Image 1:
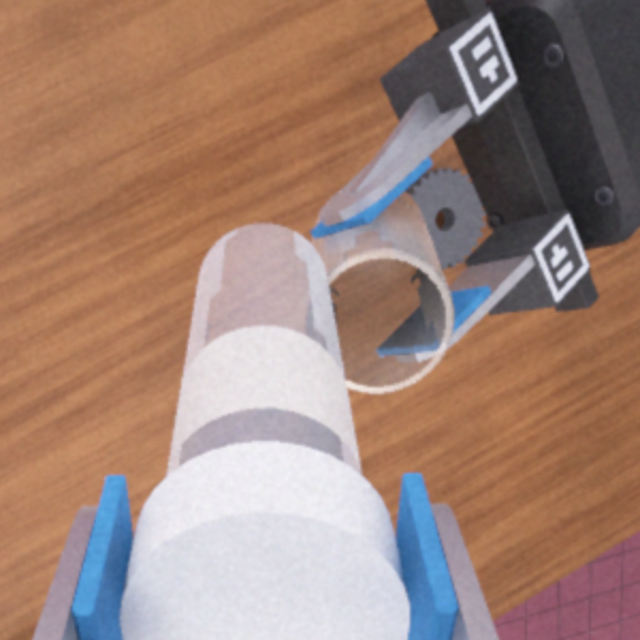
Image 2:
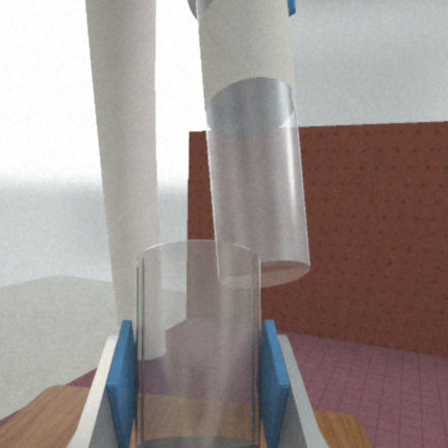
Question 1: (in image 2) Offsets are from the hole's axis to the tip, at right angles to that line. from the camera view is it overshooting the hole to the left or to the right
to the right
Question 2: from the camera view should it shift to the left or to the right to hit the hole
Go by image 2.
to the left
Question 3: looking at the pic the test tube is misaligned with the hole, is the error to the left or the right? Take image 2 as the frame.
to the right
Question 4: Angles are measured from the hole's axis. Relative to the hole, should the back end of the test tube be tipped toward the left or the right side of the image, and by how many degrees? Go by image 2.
Toward the right side, 4 degrees
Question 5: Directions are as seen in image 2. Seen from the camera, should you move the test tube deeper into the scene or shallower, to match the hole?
Shallower
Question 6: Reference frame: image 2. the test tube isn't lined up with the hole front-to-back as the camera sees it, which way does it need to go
forward, toward the camera
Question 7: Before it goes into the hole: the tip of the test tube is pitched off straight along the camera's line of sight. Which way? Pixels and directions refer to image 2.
Away from the lens
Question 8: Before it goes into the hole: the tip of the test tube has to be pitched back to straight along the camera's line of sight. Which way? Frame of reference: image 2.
Toward the lens
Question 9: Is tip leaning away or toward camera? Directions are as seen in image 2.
away
